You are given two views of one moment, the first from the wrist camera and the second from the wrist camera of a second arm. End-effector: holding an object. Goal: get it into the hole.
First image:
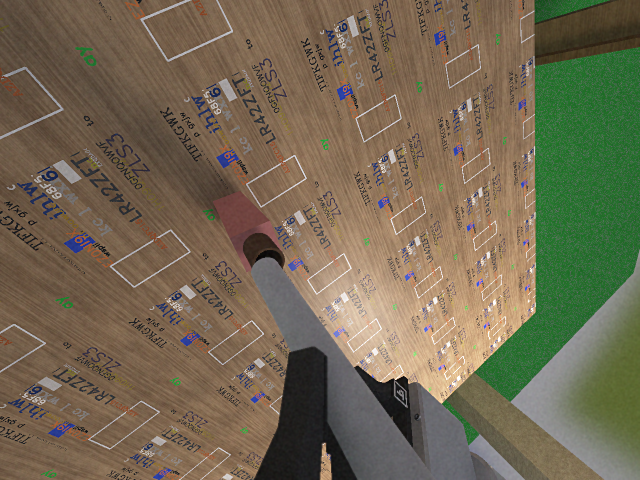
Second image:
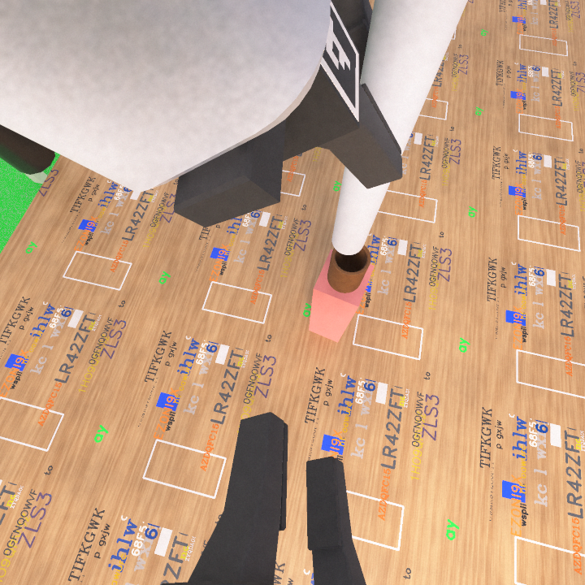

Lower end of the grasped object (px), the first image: [265, 270]
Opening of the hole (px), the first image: [268, 262]
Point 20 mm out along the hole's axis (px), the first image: [277, 276]
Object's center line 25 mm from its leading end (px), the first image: [279, 292]
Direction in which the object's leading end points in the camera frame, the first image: [-0.48, -0.39, 0.79]
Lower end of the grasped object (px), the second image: [348, 240]
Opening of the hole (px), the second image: [351, 257]
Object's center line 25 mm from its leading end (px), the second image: [354, 217]
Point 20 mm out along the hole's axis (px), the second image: [357, 239]
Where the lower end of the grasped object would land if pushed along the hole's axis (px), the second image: [345, 249]
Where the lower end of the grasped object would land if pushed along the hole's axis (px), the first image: [260, 262]
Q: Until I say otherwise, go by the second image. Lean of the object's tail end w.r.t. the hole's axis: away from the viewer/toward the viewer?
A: Toward
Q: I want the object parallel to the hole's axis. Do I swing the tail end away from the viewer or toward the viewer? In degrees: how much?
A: 5° away
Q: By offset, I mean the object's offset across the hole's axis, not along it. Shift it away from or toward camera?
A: Toward
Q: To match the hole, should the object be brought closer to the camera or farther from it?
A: Closer
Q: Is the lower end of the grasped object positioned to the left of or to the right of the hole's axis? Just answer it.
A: Left
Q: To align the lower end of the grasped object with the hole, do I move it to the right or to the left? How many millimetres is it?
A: 4.4 mm right
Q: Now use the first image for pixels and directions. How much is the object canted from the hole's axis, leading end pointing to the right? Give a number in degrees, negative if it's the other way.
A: -2
